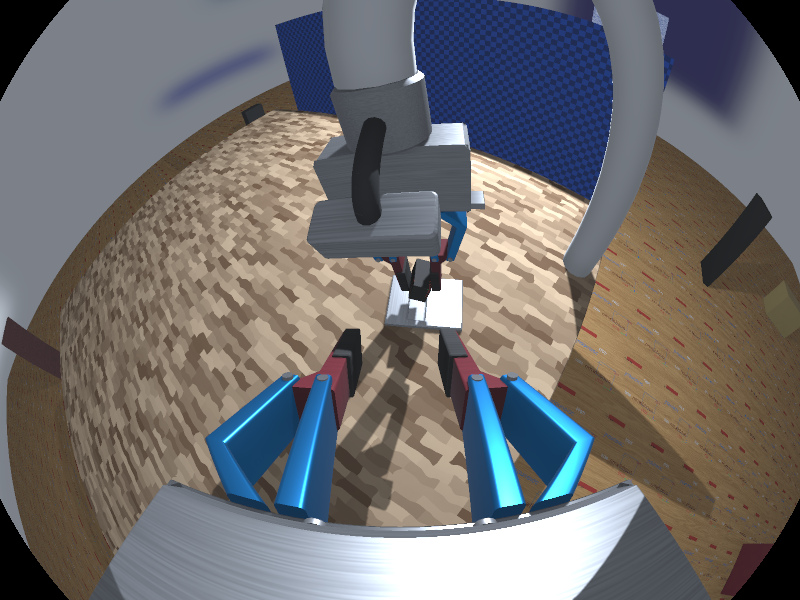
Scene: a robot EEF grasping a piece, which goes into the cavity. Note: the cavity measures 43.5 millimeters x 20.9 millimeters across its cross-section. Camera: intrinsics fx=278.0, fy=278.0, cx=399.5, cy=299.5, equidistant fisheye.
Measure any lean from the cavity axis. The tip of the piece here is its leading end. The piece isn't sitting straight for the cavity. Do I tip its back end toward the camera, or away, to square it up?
Toward
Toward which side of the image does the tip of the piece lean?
Left
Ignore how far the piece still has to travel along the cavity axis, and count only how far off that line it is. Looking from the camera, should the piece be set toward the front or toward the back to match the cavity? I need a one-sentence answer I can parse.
It should be set toward the front.
